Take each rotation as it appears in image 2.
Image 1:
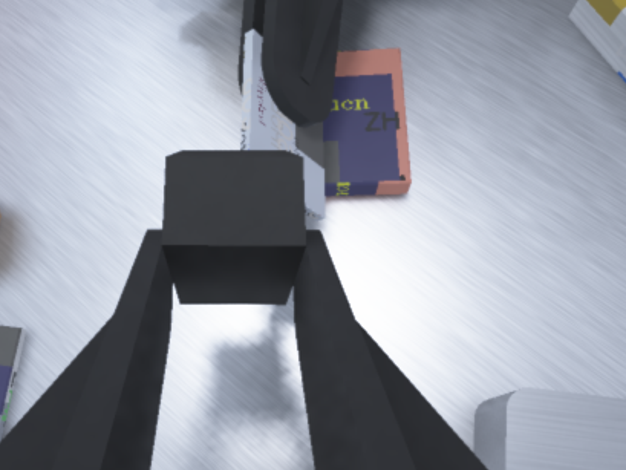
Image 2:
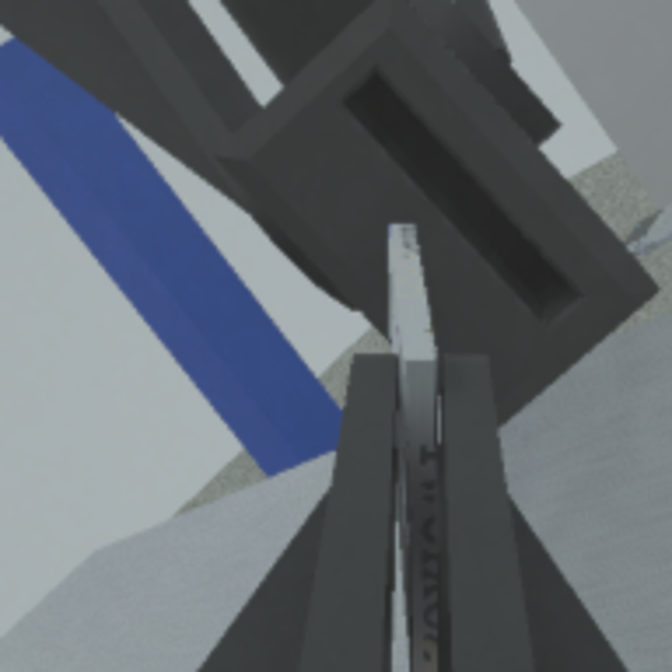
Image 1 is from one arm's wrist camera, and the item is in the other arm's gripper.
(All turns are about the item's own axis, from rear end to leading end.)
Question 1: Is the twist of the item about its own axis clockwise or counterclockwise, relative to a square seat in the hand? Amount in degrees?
counterclockwise, 2.0°
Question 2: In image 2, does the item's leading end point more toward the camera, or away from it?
away
